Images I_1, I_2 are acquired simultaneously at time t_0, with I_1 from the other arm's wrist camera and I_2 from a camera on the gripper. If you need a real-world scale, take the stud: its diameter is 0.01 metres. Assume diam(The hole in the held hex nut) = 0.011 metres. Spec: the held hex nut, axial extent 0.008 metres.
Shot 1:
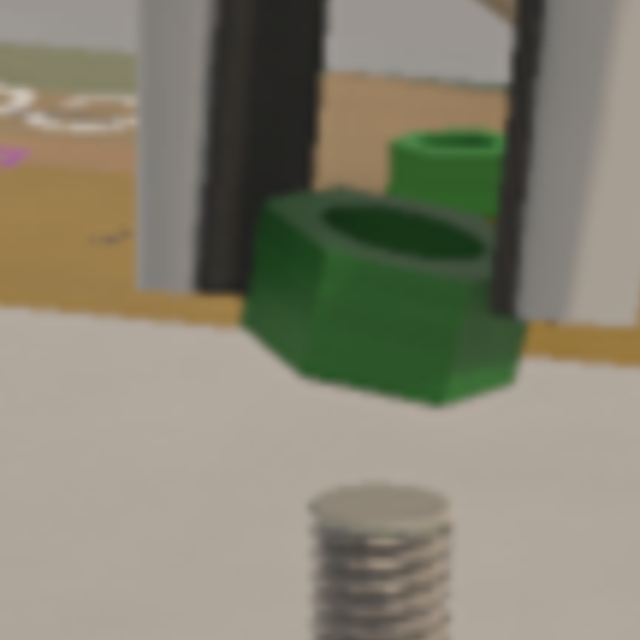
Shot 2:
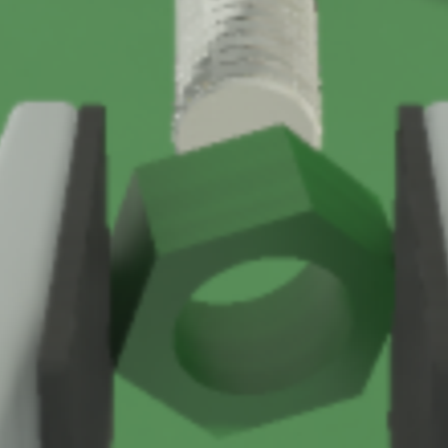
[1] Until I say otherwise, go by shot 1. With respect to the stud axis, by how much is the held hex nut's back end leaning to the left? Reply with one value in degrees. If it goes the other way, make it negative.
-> -11
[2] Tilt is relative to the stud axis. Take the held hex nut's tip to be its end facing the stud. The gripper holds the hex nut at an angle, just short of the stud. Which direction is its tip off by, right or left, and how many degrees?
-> Left, 11 degrees
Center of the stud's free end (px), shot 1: (381, 503)
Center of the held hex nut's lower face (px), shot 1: (375, 358)
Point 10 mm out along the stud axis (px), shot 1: (385, 354)
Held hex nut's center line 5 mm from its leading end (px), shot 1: (392, 284)
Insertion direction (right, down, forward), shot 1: [0.00, 0.91, 0.42]
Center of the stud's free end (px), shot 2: (247, 141)
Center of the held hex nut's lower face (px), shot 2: (235, 236)
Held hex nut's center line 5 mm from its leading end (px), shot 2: (251, 289)
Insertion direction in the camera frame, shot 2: [0.00, -0.64, 0.77]
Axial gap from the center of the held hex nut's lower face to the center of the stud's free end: 10 mm
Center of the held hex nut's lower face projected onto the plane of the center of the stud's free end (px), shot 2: (236, 141)
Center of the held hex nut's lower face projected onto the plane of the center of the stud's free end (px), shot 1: (371, 502)
